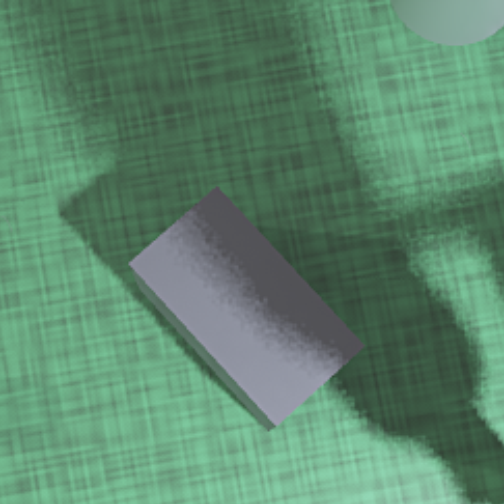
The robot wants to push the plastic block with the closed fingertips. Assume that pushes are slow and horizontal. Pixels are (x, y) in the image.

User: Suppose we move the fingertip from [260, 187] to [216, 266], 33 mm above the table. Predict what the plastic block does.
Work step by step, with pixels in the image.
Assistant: In the image, it goes mostly down.
The center of mass is at [244, 315].
The push's line passes left of the center of mass.
Pushing down, left of the center of mass, turns it counterclockwise.
Answer: It slides, and turns counterclockwise by about 30° (seen from above).
